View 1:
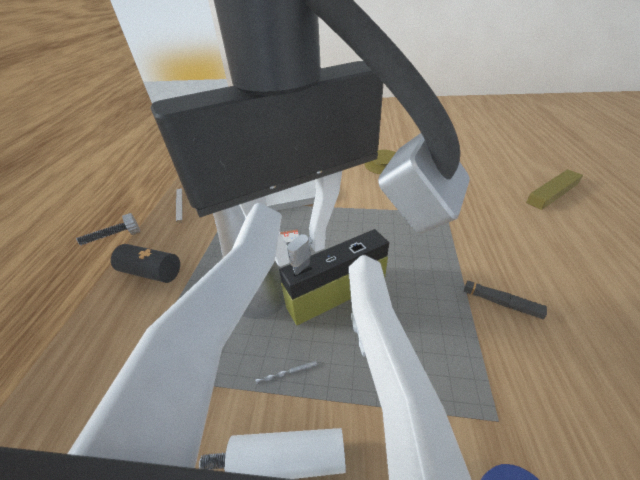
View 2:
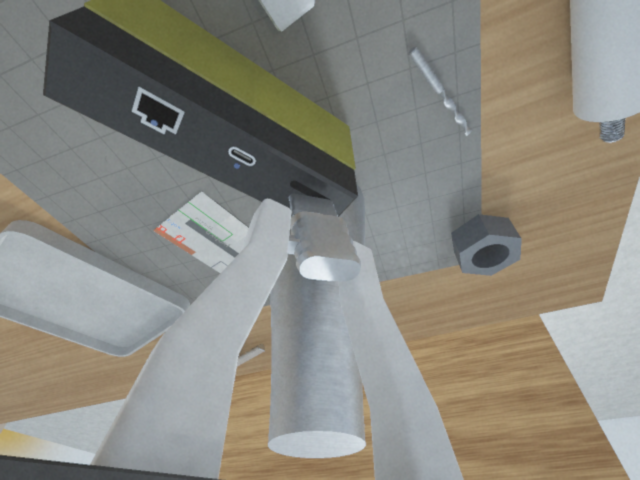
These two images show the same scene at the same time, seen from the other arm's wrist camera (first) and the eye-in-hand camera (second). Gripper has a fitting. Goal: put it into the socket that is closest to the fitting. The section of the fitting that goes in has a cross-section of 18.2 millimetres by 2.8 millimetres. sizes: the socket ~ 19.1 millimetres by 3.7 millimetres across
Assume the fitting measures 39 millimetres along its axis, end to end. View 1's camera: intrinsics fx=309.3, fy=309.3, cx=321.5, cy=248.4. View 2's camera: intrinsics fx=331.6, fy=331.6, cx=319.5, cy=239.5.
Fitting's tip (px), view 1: [302, 268]
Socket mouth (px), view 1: [302, 271]
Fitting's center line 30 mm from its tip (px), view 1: [299, 249]
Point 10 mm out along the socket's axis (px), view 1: [301, 264]
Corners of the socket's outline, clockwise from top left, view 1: [292, 274], [311, 266], [312, 268], [294, 276]
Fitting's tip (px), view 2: [311, 199]
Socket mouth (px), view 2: [311, 193]
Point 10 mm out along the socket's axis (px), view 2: [310, 209]
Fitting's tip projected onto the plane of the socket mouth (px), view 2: [311, 193]
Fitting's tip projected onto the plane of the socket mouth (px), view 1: [302, 271]
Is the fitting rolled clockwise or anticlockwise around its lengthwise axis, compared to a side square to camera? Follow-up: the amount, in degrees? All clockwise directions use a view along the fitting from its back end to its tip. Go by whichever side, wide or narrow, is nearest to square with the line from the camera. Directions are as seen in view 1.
Anticlockwise, 35 degrees
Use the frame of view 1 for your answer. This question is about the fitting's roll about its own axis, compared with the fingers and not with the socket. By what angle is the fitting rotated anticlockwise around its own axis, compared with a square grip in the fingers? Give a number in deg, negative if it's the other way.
+16
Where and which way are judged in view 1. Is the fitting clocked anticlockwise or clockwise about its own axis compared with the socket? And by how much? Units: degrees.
Anticlockwise, 16 degrees
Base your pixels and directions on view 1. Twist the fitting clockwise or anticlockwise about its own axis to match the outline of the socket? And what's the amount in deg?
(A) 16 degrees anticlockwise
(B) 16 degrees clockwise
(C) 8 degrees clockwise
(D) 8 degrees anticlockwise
B
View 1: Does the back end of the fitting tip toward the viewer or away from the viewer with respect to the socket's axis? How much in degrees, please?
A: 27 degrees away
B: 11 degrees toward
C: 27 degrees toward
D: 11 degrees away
B
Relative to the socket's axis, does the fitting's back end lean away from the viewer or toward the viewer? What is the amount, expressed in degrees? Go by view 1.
Toward, 11 degrees
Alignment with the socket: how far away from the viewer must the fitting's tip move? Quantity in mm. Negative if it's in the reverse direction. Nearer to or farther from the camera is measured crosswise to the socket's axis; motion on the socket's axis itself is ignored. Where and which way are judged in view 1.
0.0
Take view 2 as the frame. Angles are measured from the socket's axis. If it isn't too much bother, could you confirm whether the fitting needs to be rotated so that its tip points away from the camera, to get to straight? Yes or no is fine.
No
